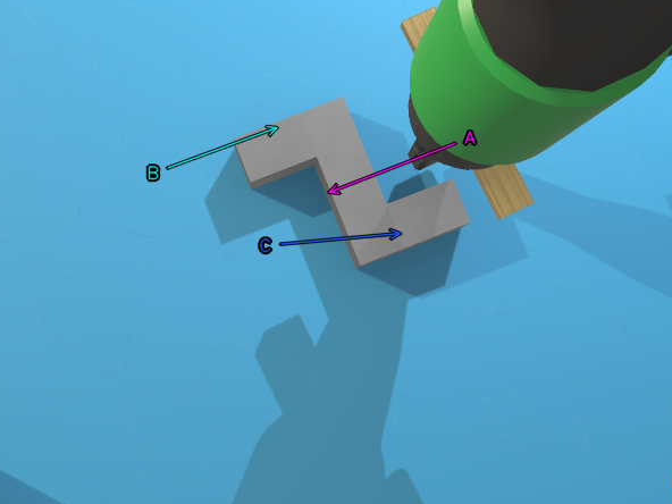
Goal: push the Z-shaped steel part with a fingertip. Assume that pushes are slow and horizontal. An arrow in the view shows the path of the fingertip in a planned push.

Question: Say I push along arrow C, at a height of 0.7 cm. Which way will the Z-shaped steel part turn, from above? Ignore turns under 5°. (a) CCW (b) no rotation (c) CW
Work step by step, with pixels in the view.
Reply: The push goes from [280, 244] to [399, 233].
In the view, it goes mostly right.
The center of mass is at [349, 184].
The push's line passes below the center of mass.
Pushing right, below the center of mass, turns it counterclockwise.
Answer: a
